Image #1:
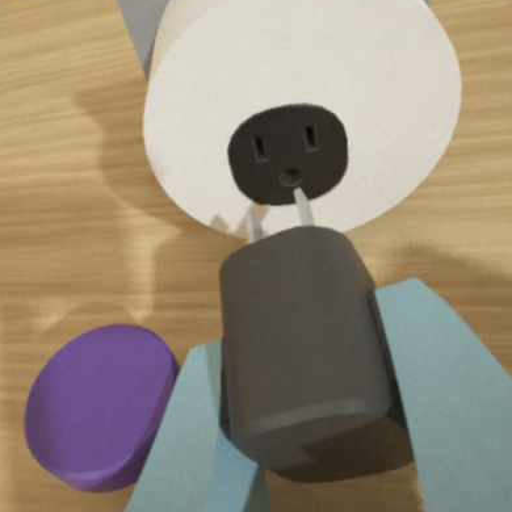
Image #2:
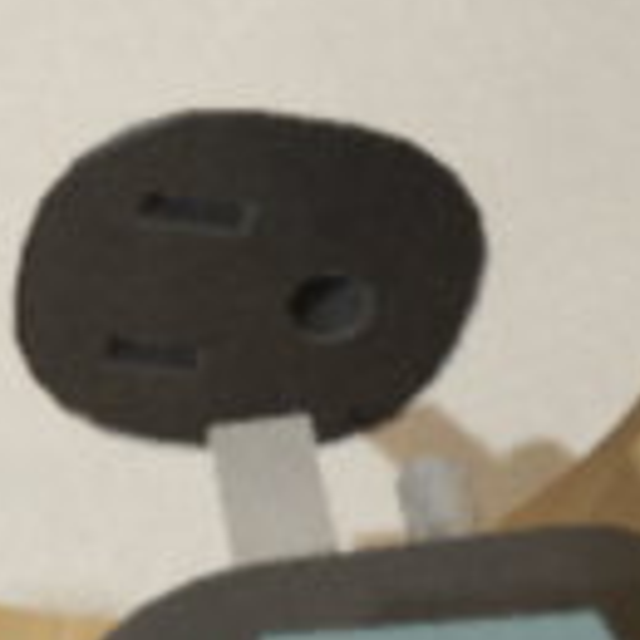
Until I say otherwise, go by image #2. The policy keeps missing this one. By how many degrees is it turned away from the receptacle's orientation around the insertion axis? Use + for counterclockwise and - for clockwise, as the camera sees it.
16°
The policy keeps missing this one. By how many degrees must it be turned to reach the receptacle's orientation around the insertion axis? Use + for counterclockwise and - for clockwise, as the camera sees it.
-16°
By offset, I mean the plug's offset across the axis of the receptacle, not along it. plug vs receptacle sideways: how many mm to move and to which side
4.5 mm, left
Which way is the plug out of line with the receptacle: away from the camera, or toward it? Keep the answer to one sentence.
It is out of line away from the camera.
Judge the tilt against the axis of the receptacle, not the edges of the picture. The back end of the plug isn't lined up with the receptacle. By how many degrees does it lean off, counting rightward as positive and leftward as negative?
+4°
